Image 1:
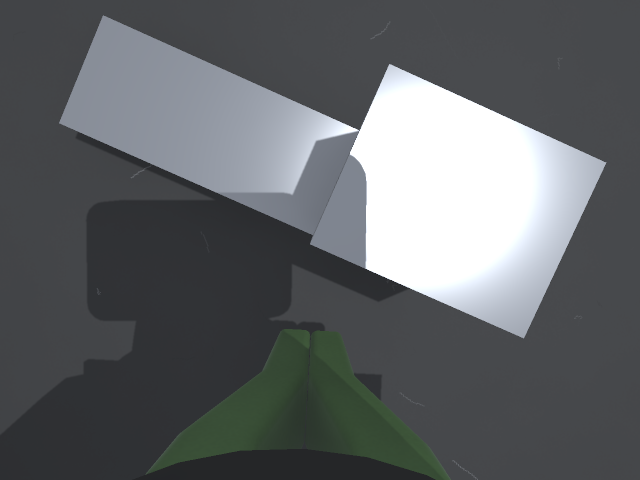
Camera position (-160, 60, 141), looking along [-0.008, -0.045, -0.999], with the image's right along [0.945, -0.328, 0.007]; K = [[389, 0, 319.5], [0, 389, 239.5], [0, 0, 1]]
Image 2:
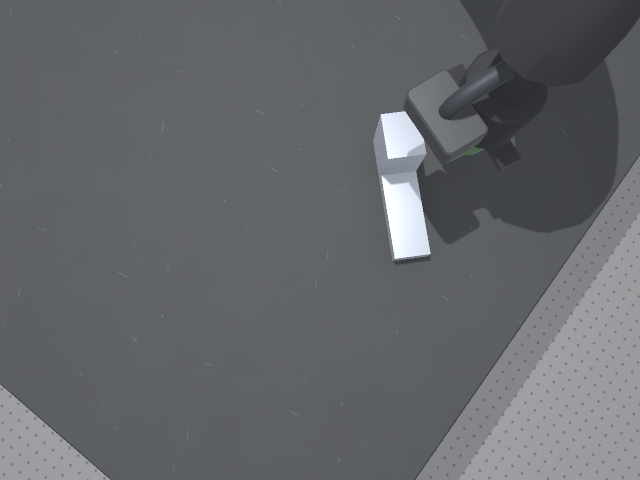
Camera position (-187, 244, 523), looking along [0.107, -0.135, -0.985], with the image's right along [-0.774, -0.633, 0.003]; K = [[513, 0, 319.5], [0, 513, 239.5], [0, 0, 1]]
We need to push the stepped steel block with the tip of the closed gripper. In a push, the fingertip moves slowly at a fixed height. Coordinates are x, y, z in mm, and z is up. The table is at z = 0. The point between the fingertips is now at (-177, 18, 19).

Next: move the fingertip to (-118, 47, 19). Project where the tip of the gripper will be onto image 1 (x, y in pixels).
(454, 216)

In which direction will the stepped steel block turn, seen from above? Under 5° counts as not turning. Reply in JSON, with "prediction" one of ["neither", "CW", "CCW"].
{"prediction": "CCW"}
